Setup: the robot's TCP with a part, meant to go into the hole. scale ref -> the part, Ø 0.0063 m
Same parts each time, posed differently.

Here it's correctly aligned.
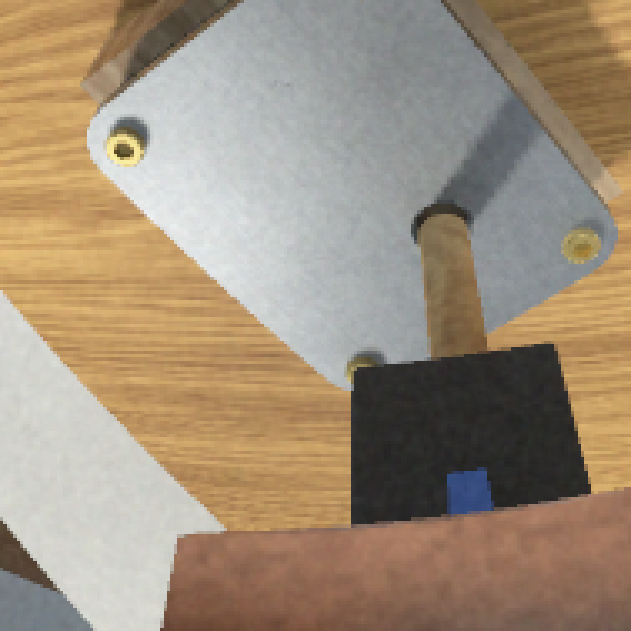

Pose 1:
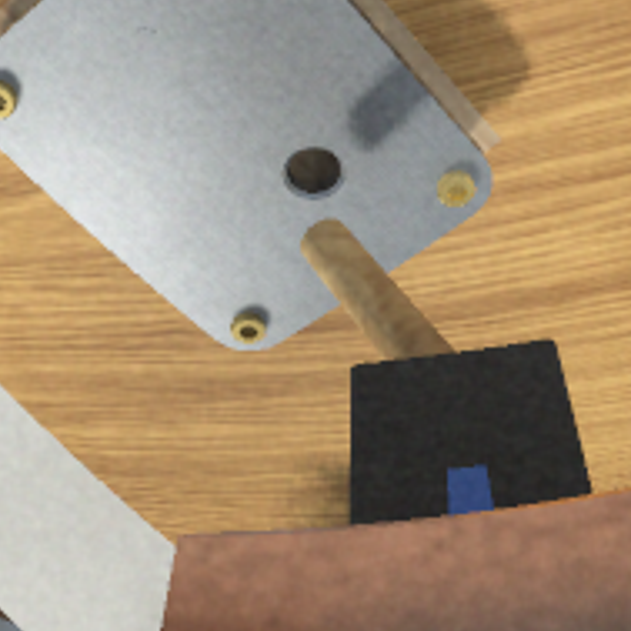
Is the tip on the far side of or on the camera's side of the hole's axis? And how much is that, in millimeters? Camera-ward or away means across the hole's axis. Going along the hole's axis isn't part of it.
4.2 mm to the far side
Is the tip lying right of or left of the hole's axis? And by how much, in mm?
0.2 mm right
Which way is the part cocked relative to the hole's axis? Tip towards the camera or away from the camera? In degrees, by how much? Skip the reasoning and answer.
4° towards
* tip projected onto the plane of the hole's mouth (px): (319, 200)

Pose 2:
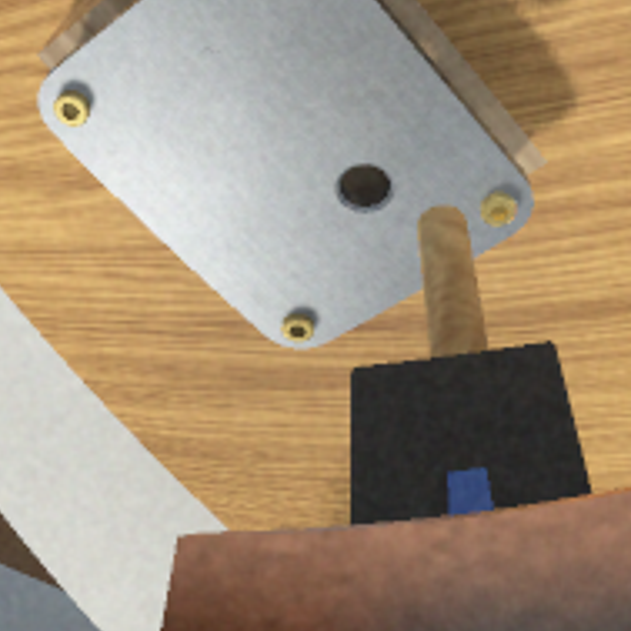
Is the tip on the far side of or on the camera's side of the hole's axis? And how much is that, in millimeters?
1.0 mm to the camera's side
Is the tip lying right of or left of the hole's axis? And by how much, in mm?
9.7 mm right
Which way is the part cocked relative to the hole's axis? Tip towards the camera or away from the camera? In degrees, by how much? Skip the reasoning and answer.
2° towards
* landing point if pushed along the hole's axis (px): (435, 177)

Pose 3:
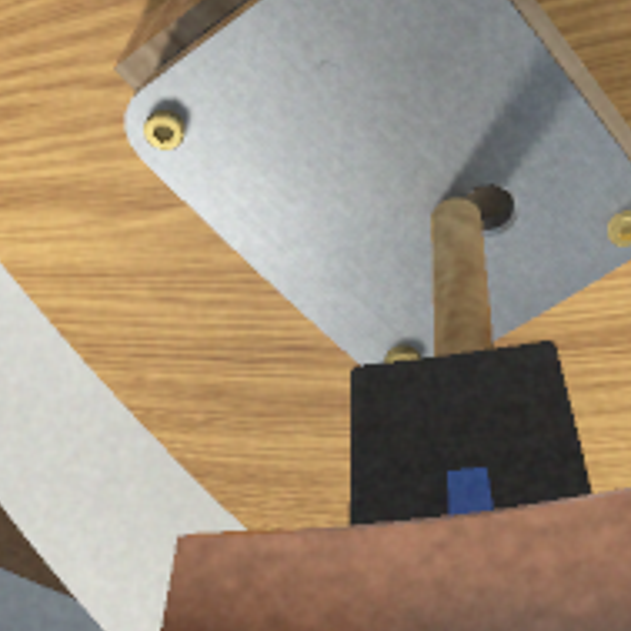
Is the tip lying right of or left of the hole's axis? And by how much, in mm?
4.1 mm left
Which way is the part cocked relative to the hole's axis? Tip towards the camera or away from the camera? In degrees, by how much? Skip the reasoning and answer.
3° towards
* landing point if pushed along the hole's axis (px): (455, 216)

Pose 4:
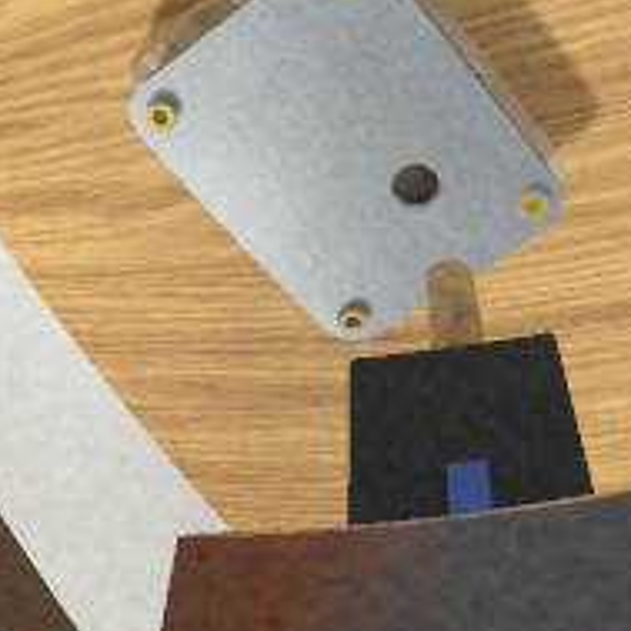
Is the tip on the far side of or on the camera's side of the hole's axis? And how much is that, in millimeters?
0.1 mm to the camera's side
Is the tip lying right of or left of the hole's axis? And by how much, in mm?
3.0 mm right
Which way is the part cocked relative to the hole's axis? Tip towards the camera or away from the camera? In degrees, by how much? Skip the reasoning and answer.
5° away
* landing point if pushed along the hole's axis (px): (435, 184)

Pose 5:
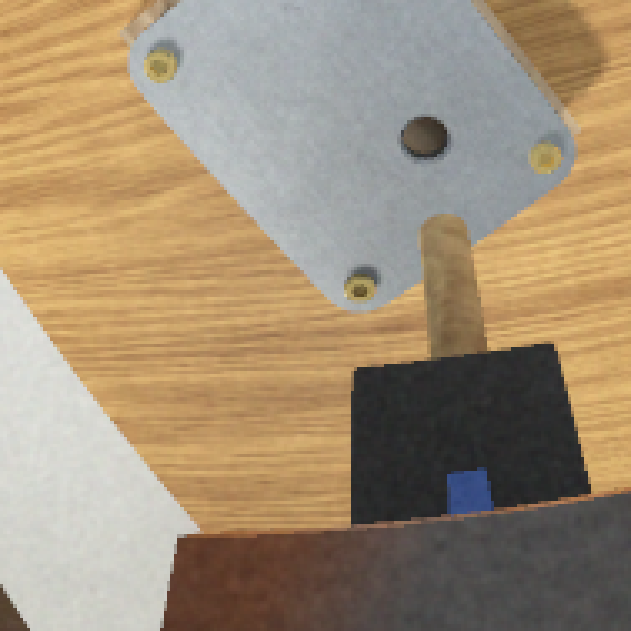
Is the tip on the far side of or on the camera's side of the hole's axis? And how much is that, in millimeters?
2.7 mm to the far side
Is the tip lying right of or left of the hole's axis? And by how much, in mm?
0.8 mm left
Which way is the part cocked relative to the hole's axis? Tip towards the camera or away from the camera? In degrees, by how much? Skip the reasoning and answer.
8° towards
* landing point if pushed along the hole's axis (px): (425, 157)

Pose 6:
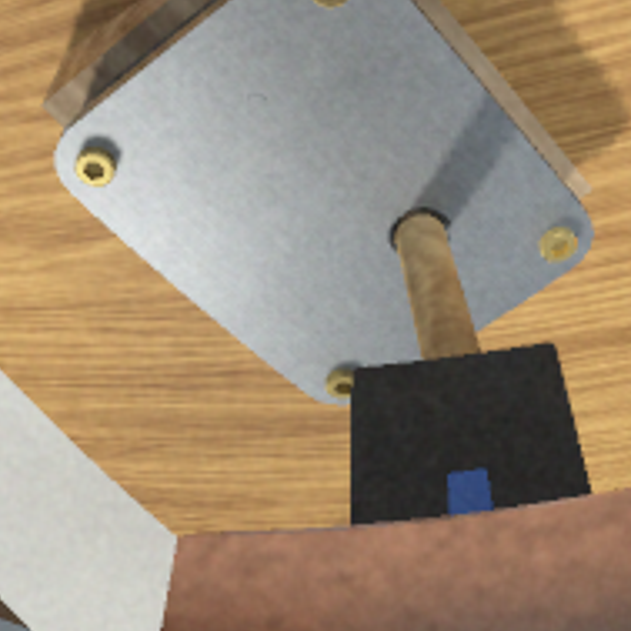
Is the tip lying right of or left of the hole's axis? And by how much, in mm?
0.1 mm left
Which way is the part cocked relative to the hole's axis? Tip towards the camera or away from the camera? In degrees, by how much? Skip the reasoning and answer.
0°
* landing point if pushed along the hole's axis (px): (419, 234)

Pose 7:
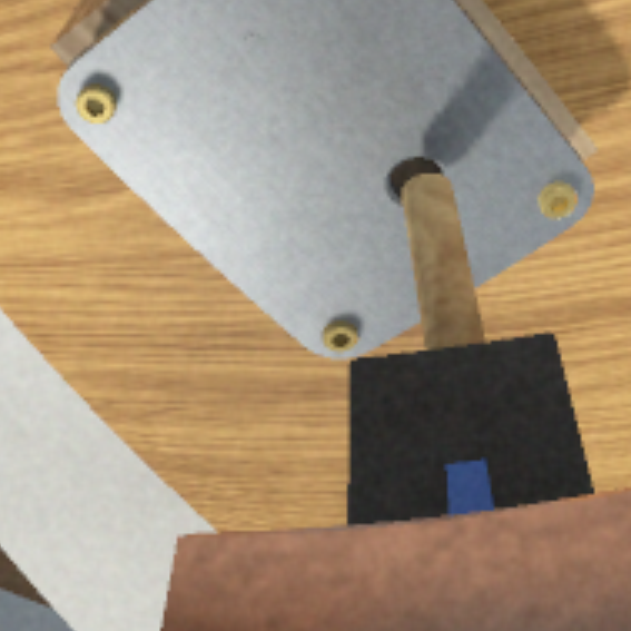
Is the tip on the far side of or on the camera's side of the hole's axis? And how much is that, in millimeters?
1.1 mm to the camera's side
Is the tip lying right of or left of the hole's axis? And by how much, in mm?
1.0 mm right
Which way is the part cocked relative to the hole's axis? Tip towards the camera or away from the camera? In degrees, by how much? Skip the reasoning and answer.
10° towards
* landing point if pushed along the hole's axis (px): (423, 174)
